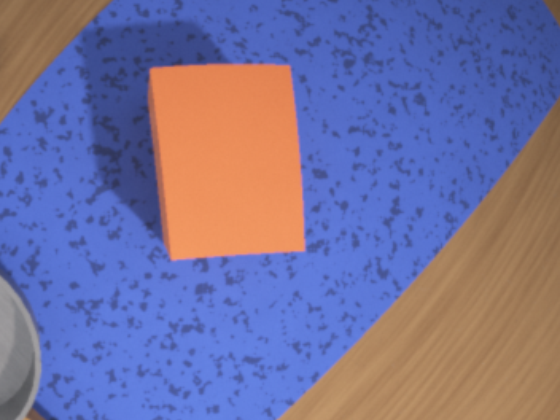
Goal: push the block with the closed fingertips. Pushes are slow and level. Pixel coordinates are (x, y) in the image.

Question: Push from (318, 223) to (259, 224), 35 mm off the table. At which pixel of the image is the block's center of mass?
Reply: (219, 162)

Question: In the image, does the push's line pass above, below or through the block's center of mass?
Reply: Below it

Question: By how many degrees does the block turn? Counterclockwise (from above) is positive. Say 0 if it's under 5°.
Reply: -20
